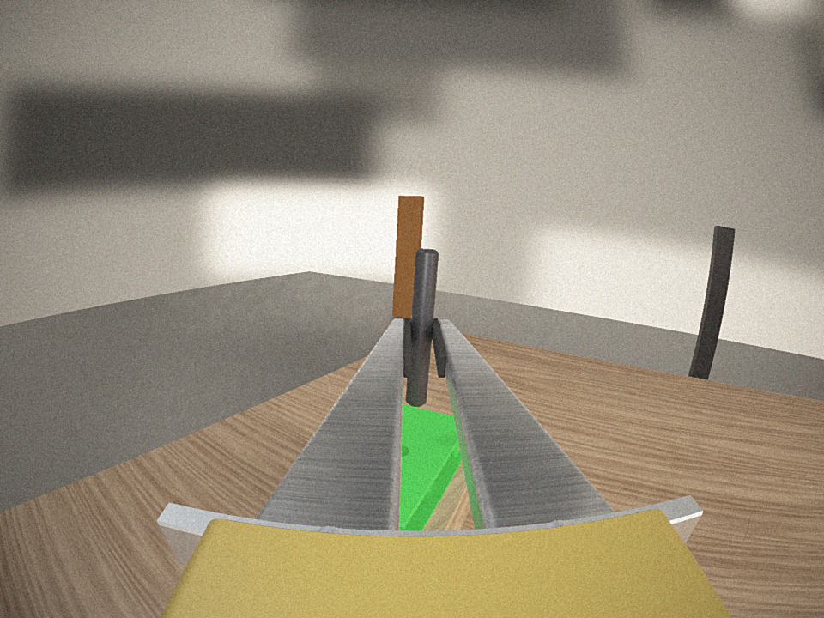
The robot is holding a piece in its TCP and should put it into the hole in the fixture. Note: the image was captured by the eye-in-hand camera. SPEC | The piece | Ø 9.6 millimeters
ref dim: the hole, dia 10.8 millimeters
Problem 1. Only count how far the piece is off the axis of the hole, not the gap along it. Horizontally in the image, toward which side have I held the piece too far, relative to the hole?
The right.

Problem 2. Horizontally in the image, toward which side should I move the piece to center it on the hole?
The left.

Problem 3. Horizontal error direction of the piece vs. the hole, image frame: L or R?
R

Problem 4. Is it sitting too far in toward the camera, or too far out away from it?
Too far out away from it
